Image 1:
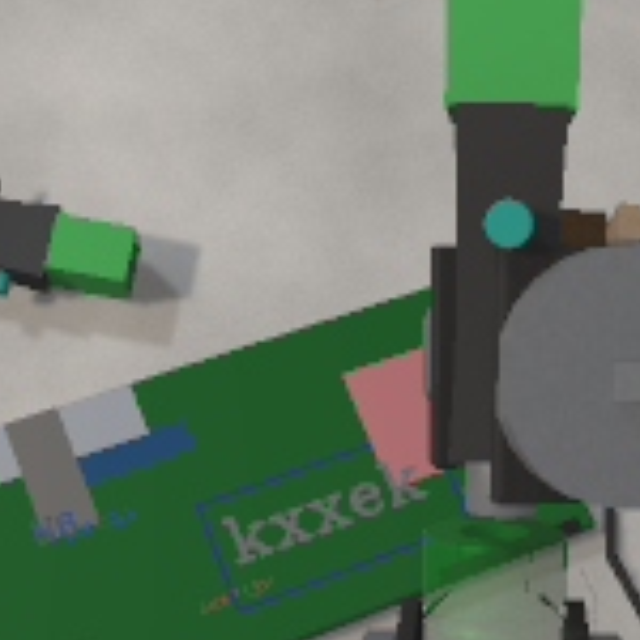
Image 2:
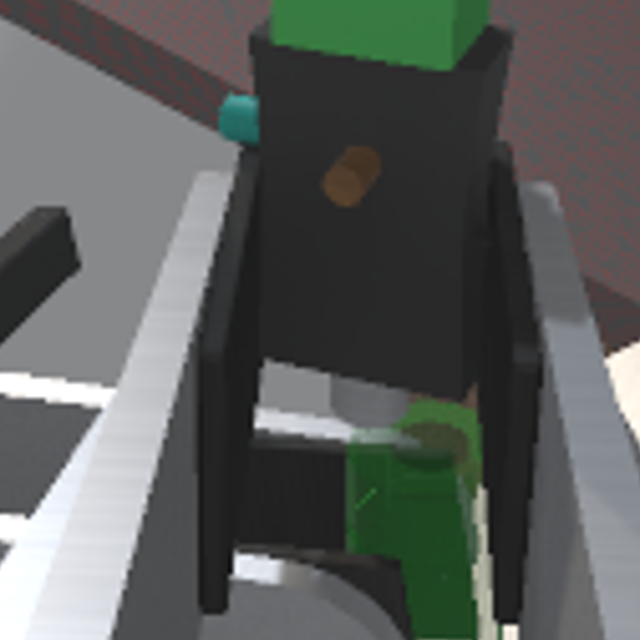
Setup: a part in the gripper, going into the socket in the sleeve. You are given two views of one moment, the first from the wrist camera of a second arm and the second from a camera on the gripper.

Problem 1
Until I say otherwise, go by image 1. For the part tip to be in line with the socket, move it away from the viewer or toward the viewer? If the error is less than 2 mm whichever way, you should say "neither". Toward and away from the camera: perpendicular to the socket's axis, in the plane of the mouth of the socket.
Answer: away

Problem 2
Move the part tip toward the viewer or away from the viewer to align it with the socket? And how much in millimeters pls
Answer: 5 mm away

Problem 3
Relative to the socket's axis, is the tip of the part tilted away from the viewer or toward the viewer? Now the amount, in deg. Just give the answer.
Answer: 1.6° toward

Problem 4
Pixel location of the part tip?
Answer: (501, 511)

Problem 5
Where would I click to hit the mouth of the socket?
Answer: (494, 531)

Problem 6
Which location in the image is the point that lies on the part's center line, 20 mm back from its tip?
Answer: (507, 271)

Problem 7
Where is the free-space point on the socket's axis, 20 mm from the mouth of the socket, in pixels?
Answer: (498, 304)

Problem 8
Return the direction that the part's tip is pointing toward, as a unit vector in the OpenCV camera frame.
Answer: [-0.02, 0.98, 0.19]

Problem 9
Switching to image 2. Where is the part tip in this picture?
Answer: (369, 407)

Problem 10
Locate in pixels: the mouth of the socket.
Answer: (430, 445)

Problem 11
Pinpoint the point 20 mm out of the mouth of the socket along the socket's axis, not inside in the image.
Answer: (435, 224)

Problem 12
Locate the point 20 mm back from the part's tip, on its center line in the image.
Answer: (377, 184)

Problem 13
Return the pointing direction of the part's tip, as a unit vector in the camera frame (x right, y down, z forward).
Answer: [-0.03, 0.92, 0.40]

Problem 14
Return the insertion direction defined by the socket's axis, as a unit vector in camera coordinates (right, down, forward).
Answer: [-0.01, 0.92, 0.38]

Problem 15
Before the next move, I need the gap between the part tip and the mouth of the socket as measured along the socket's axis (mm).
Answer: 3

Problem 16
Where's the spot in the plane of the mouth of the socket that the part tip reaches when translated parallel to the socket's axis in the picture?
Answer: (369, 437)

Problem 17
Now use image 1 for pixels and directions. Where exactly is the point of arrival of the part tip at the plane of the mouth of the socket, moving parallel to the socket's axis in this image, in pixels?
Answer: (500, 544)
